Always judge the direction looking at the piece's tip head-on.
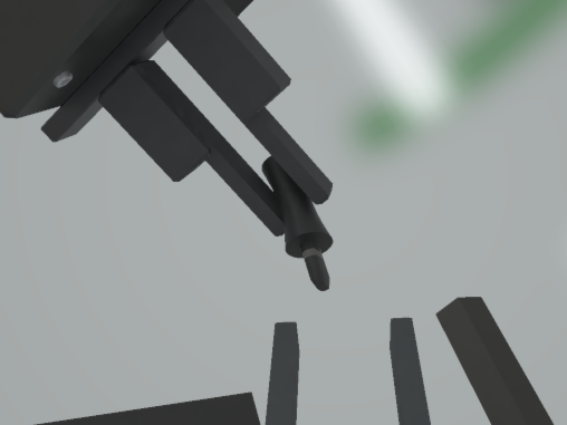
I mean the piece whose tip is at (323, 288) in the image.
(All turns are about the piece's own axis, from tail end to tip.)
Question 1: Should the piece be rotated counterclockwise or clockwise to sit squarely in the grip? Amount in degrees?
Counterclockwise, 10°
